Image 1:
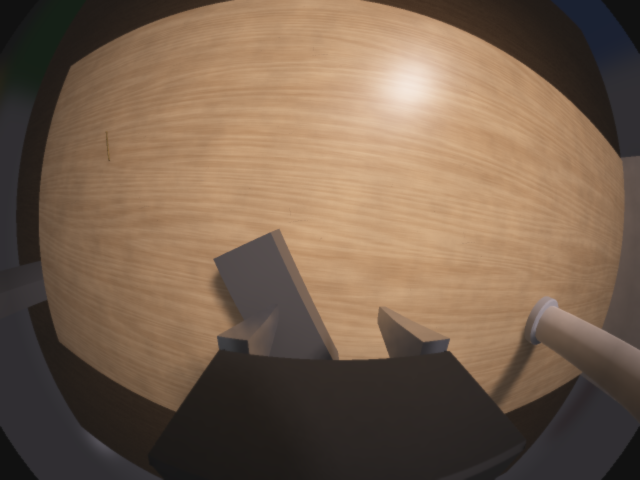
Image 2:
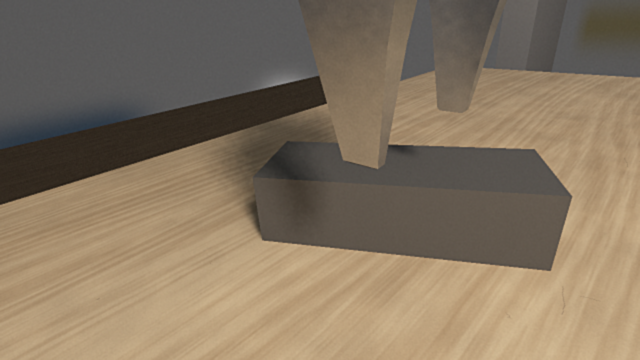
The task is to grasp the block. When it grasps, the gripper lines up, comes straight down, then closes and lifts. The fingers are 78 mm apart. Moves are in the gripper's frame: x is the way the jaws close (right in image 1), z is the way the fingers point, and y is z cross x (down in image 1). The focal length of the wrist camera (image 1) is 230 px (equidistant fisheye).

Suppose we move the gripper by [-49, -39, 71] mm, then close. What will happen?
A finger hits the block on the way in.

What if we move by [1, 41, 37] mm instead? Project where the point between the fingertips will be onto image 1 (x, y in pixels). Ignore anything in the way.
[326, 335]

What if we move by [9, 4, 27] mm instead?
[338, 305]

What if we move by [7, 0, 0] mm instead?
[338, 314]
